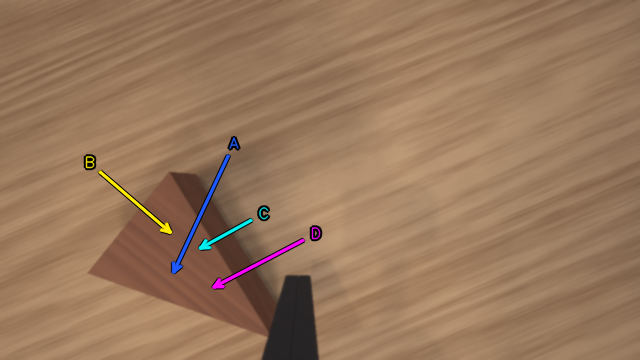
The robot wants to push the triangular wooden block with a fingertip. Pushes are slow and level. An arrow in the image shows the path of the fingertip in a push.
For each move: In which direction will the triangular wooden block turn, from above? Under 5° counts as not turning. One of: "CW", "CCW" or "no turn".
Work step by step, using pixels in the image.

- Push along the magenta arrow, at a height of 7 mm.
Center of mass: (190, 253)
Path: (303, 240) to (214, 286)
Looking along the push, its line passes 25 mm left of the center of mass.
Pushing on the left turns it clockwise.
Answer: CW
